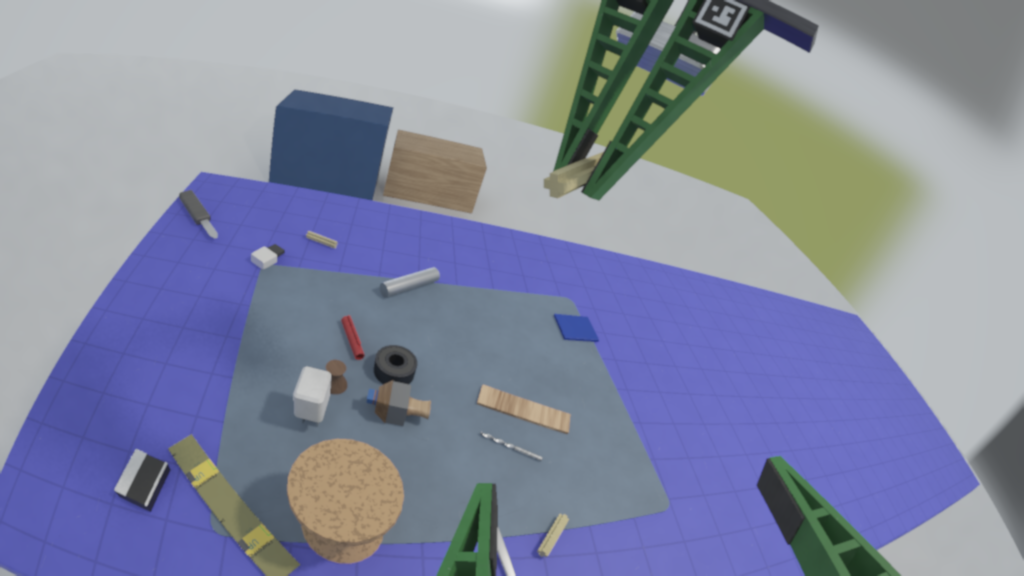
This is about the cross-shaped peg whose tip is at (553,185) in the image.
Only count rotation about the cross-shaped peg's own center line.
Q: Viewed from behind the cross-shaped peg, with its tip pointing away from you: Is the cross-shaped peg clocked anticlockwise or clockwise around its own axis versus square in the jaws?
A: clockwise

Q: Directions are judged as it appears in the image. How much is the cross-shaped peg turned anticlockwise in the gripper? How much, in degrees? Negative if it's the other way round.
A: +18
